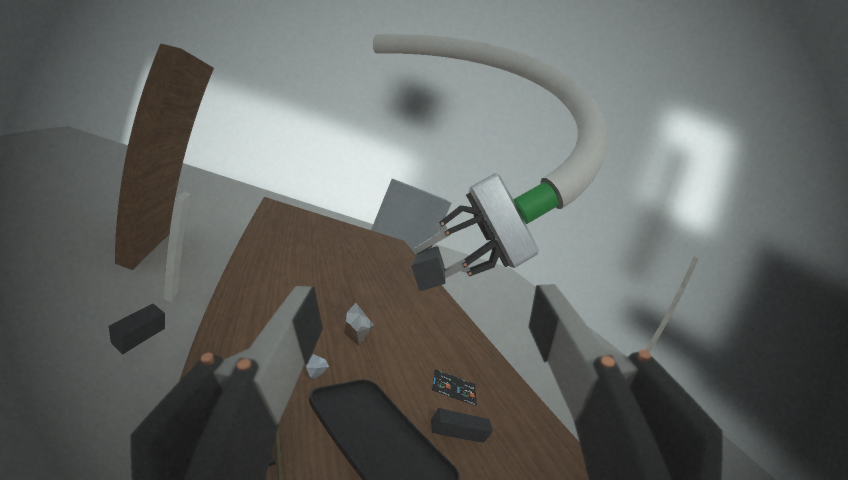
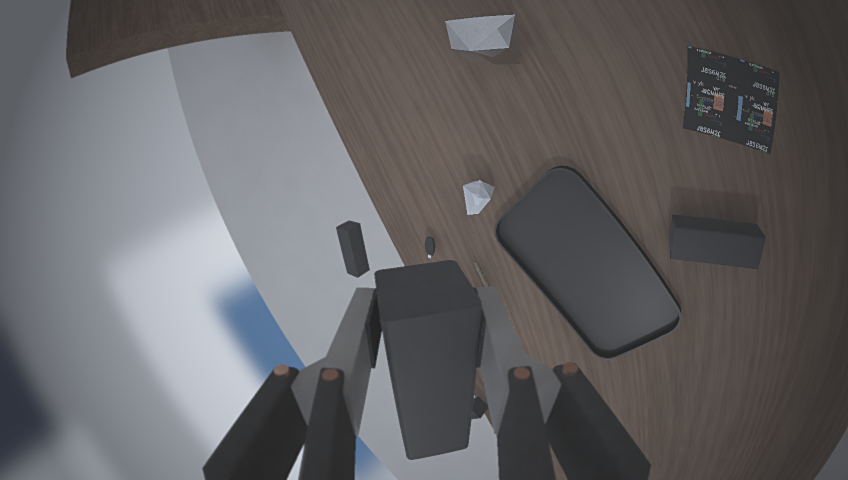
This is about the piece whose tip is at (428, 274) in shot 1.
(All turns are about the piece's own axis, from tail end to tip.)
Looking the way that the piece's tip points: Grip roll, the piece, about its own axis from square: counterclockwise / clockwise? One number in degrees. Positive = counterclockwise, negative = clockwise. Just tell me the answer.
12
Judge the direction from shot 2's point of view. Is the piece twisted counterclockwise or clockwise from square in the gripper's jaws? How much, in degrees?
12° counterclockwise
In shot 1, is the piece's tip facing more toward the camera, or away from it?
toward
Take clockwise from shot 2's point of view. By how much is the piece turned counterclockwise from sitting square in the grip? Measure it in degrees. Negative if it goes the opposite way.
12
